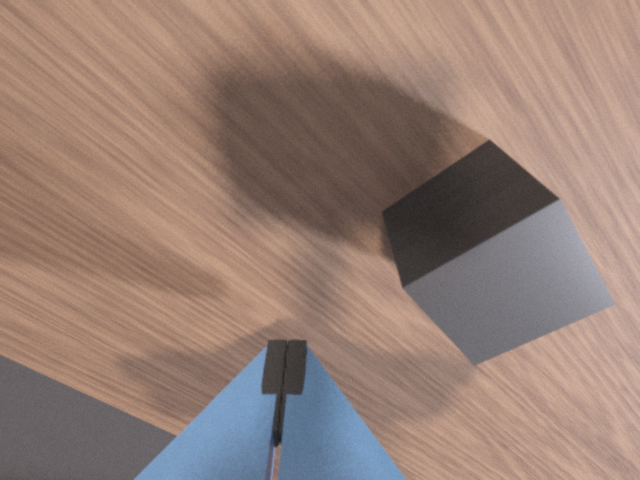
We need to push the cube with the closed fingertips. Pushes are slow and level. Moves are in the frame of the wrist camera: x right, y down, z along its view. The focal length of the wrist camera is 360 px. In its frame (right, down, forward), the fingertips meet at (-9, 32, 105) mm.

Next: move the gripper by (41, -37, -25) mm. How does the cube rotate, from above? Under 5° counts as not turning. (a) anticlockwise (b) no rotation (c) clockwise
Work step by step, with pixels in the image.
The push goes from (288, 348) to (462, 216).
In the image, it goes mostly right.
The center of mass is at (482, 251).
The push's line passes above the center of mass.
Pushing right, above the center of mass, turns it clockwise.
Answer: c

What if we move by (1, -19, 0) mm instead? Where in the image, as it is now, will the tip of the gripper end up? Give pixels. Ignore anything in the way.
(291, 283)

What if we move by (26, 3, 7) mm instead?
(374, 350)

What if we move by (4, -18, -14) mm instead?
(298, 293)
